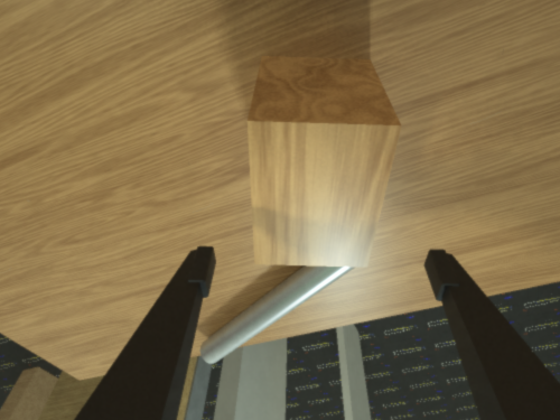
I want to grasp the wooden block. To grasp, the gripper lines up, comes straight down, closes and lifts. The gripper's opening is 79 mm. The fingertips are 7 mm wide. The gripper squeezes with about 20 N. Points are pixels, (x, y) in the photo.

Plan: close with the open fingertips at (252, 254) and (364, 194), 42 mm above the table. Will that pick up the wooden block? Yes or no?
No
